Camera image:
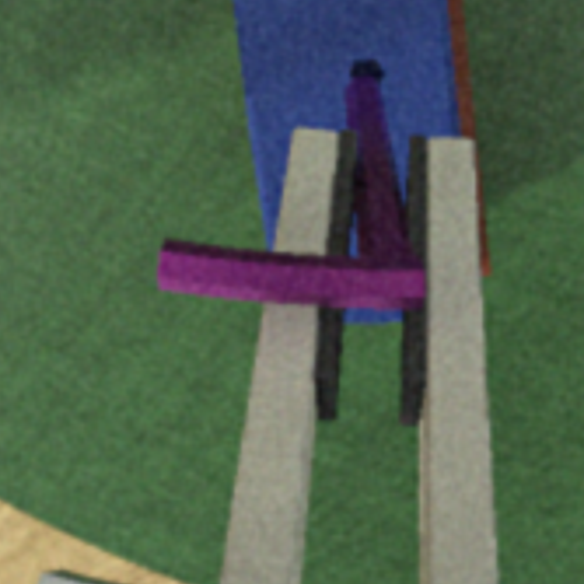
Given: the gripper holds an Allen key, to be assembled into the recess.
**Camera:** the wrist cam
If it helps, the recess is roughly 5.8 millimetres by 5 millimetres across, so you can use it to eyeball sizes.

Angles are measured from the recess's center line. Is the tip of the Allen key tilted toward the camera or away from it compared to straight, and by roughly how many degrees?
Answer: Away from the camera, 2°

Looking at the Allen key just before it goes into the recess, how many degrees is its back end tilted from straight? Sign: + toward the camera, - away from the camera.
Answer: +2°

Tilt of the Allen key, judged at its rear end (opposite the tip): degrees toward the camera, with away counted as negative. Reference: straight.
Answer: 2°

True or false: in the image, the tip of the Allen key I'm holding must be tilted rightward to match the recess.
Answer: True

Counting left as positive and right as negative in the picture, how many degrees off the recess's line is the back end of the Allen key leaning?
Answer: -5°

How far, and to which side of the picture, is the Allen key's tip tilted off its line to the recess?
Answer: 5° to the left
